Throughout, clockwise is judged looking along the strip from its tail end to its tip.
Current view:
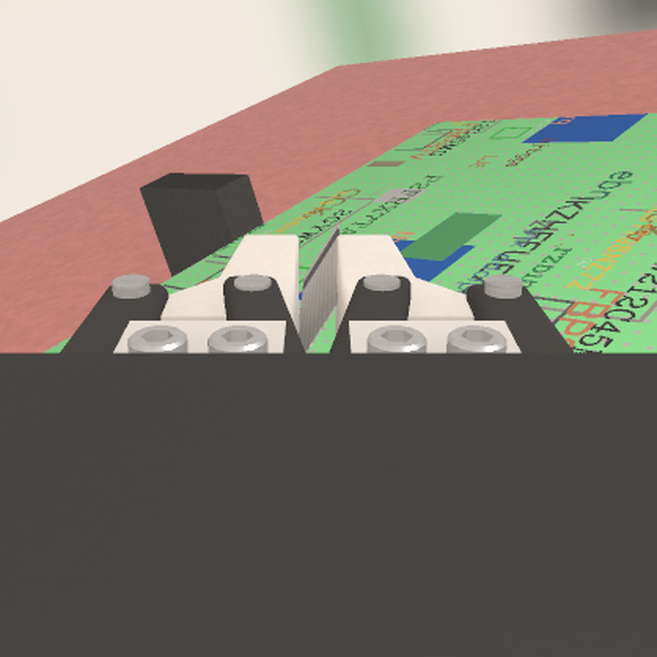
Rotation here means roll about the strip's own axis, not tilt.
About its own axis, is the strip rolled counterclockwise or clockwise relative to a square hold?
clockwise

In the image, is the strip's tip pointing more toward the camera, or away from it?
away

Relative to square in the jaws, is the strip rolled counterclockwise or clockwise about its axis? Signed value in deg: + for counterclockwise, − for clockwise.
-31
